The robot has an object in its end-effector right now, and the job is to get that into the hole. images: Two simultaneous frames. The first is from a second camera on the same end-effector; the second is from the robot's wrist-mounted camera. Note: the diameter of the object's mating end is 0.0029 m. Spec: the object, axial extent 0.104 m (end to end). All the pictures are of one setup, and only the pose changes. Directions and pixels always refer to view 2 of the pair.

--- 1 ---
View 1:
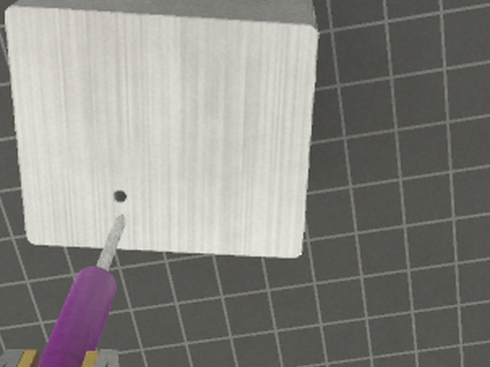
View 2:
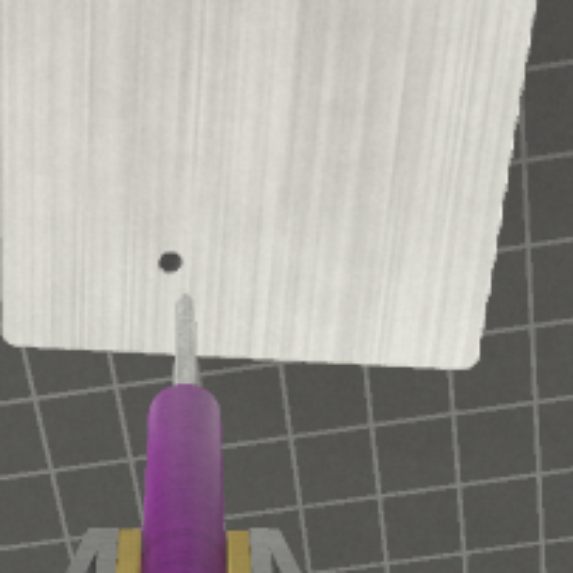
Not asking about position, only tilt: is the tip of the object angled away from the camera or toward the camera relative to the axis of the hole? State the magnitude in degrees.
0 degrees

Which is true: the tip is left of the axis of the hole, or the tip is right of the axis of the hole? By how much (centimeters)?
Right, 0.23 cm

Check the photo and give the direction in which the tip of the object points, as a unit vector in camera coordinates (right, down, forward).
[-0.01, -0.53, 0.85]

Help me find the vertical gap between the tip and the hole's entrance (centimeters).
1.12 cm

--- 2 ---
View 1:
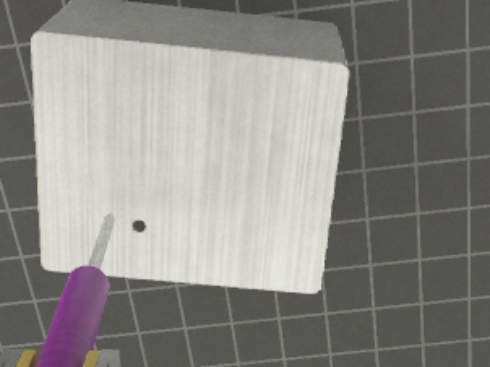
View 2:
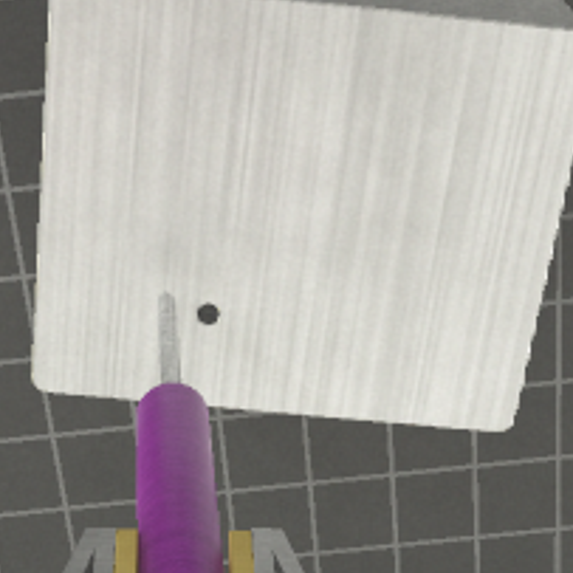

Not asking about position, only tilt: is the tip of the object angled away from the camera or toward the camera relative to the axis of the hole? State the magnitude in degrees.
0 degrees

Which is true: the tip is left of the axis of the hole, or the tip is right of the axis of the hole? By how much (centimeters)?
Left, 0.65 cm

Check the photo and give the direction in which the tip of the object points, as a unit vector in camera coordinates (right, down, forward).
[-0.04, -0.54, 0.84]

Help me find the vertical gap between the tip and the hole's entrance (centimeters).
0.29 cm

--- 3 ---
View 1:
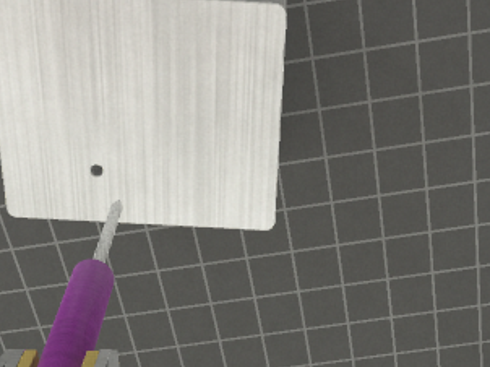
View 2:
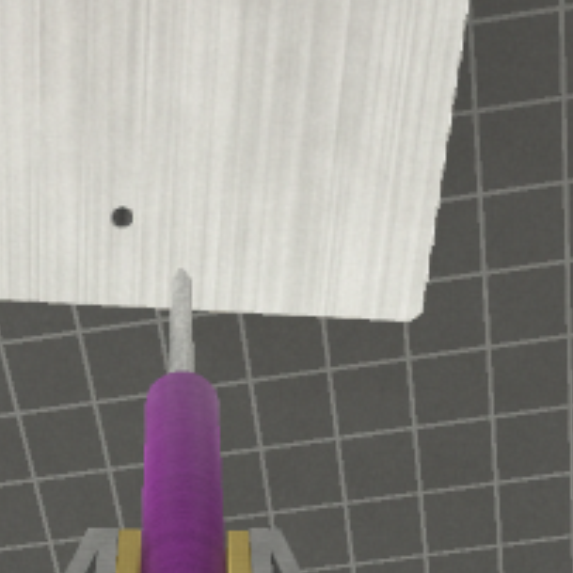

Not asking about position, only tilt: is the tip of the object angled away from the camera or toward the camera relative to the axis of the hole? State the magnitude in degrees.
0 degrees

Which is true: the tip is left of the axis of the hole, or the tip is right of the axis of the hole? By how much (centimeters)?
Right, 0.93 cm

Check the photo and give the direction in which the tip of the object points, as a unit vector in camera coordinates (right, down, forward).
[-0.01, -0.58, 0.82]

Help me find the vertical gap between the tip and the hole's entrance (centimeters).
2.22 cm

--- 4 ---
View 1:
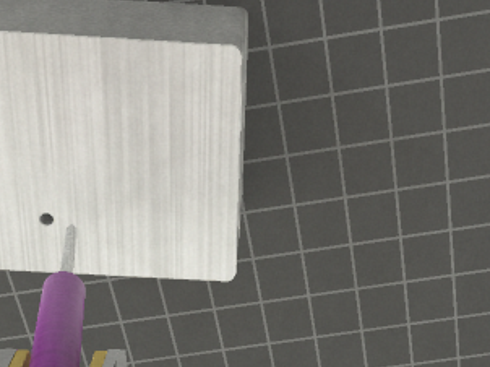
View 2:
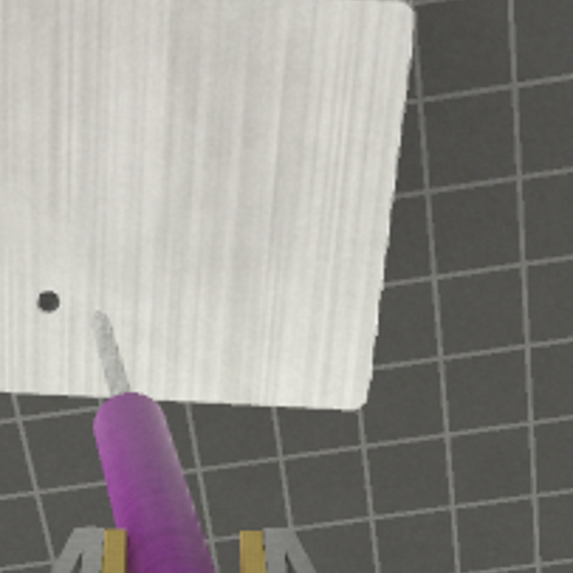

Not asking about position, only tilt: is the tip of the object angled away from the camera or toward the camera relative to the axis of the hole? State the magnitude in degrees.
Away, 4 degrees

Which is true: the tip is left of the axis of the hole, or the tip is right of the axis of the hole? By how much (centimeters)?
Right, 0.73 cm

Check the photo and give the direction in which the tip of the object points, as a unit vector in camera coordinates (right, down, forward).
[-0.16, -0.50, 0.85]

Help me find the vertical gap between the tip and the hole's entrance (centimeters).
0.37 cm

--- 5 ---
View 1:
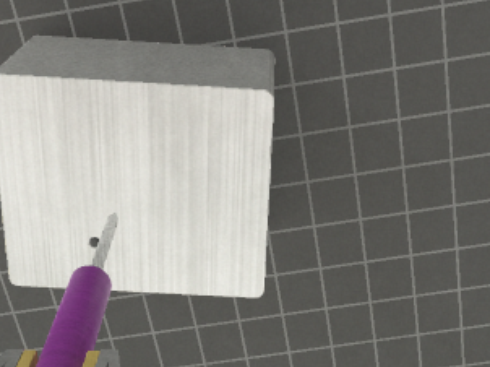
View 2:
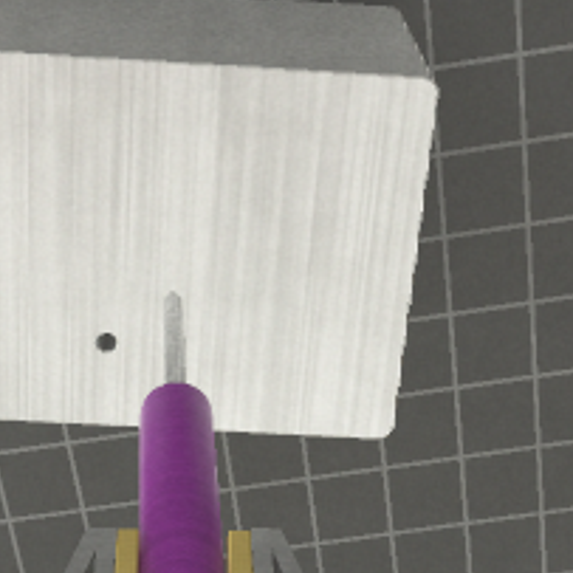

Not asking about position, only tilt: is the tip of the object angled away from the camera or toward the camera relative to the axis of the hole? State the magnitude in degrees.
0 degrees

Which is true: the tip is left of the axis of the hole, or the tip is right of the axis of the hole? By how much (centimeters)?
Right, 0.96 cm

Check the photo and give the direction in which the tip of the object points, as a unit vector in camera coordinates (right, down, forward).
[-0.03, -0.54, 0.84]

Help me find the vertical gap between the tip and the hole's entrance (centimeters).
2.44 cm

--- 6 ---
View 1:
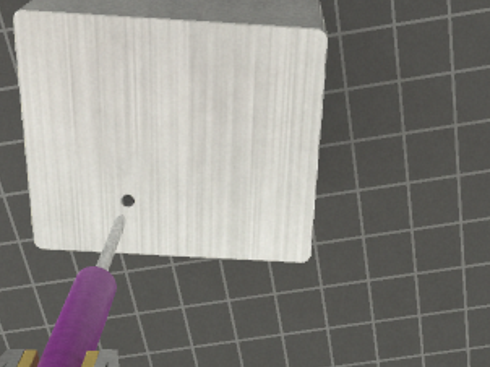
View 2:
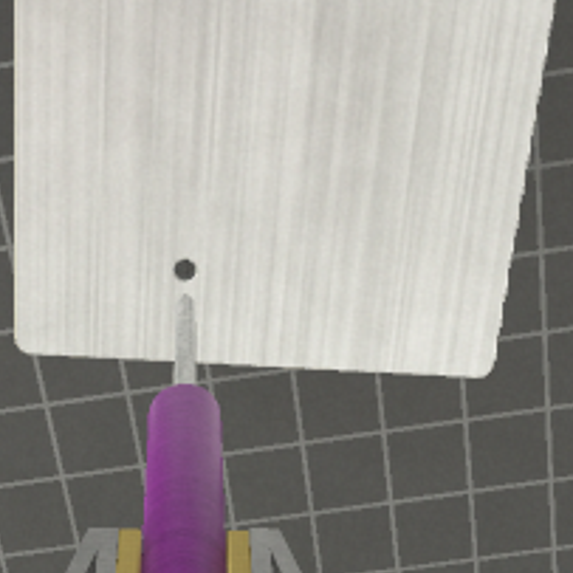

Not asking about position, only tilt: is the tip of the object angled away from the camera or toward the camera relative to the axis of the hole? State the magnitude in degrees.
0 degrees

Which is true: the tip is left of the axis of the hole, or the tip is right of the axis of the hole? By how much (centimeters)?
0.00 cm

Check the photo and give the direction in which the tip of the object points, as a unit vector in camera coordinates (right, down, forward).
[-0.01, -0.53, 0.85]

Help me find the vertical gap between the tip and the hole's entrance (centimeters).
0.97 cm
